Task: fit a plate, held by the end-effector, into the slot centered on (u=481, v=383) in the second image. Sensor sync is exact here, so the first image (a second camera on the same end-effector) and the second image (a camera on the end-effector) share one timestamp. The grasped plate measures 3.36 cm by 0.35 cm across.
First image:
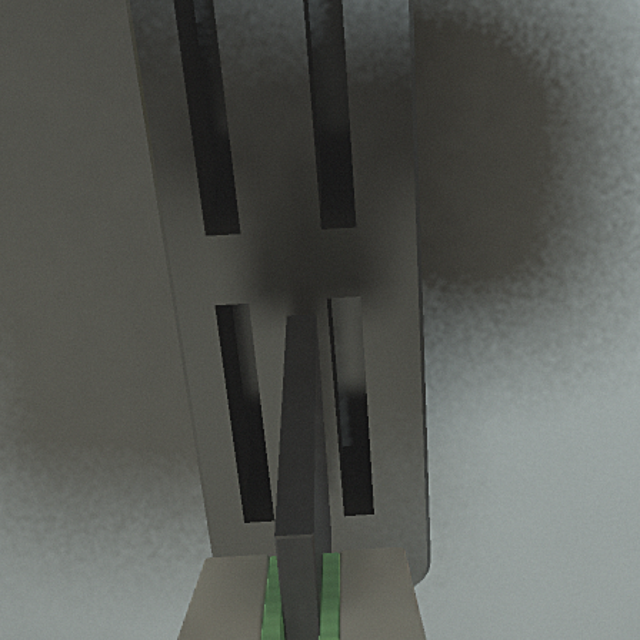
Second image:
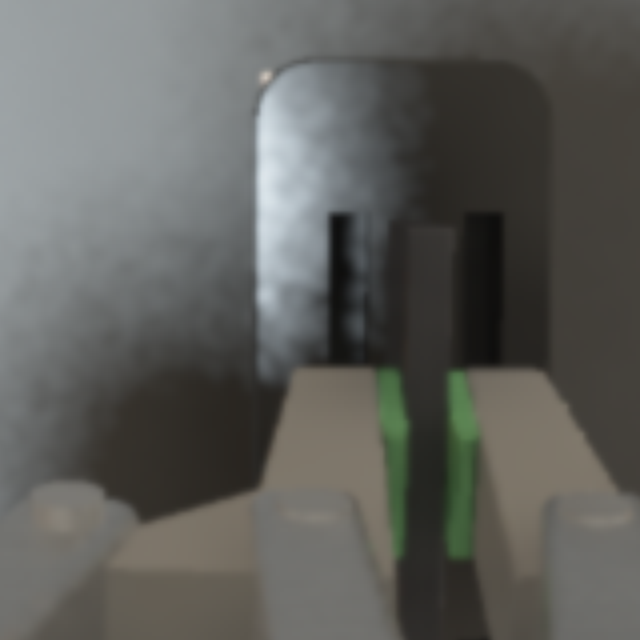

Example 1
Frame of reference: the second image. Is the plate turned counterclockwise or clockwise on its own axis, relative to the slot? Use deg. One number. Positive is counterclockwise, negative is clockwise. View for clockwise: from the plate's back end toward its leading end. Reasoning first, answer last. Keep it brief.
Across its leading end, its midline runs from (383, 391) to (419, 392)
Matched to the slot, that would run from (383, 391) to (419, 391)
So it's rolled about 1° clockwise
=> -1
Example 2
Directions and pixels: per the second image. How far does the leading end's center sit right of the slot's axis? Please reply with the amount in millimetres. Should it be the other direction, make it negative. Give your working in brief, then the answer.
Leading end at (401, 391), slot at (481, 383)
Gap along the axis ≈ 3.6 mm
Pushed straight in, it lands at (400, 387)
Its miss has a component of 81.7 px left
Scale that way ≈ 9.93 px/mm
Offset = 81.7 / 9.93 = 8.2 mm
=> -8.2
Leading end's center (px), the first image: (310, 429)
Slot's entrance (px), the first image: (246, 419)
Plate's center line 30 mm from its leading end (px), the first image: (307, 602)
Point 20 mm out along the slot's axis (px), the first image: (236, 523)
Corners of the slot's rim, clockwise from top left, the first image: (214, 305), (249, 303), (274, 521), (244, 523)
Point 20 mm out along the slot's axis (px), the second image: (502, 406)
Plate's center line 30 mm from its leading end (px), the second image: (418, 432)
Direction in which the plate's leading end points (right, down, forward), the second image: [0.02, -0.03, 1.00]
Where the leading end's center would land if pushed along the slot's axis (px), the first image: (310, 412)
